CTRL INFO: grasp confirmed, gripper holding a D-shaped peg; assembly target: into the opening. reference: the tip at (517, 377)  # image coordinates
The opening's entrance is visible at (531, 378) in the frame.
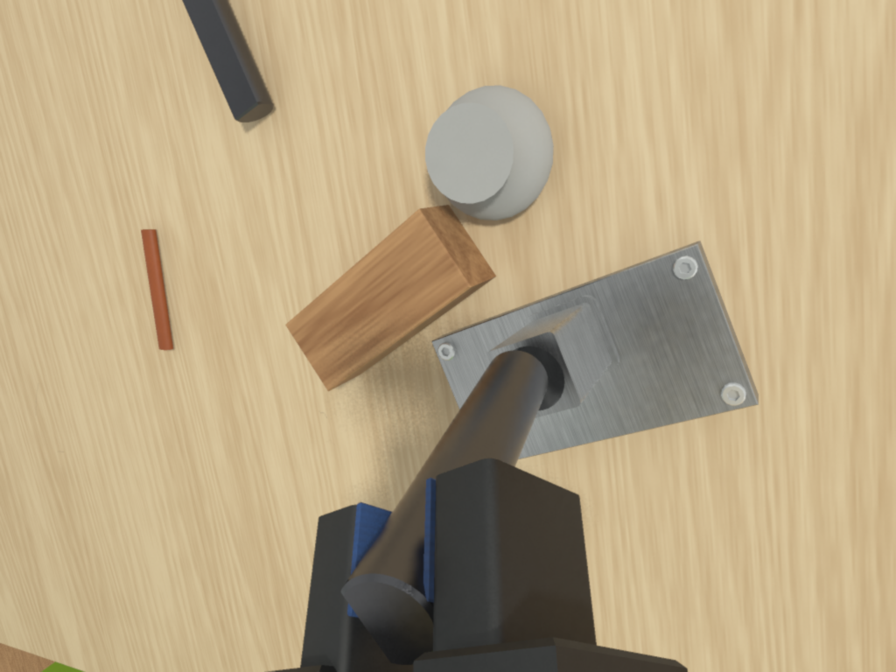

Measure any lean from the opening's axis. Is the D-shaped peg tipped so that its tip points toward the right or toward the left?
Its tip points toward the left.

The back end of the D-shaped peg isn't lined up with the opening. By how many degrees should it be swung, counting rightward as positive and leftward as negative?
-7°

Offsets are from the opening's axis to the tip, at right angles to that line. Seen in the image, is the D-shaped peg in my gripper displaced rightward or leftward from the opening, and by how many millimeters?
Leftward, 1.4 mm

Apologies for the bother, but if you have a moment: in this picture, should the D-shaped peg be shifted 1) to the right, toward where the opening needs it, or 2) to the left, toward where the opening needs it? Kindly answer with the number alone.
1

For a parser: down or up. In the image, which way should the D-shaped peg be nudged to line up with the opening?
down

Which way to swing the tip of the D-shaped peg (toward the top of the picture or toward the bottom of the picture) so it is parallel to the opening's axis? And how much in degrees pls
down, 6°

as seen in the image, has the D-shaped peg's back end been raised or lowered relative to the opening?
it's been lowered.

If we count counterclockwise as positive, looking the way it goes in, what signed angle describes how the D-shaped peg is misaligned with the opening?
7°
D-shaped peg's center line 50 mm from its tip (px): (462, 482)
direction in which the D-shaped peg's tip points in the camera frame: [0.32, -0.35, 0.88]
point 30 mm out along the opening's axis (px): (490, 417)
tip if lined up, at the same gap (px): (522, 387)
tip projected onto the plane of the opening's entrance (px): (527, 369)
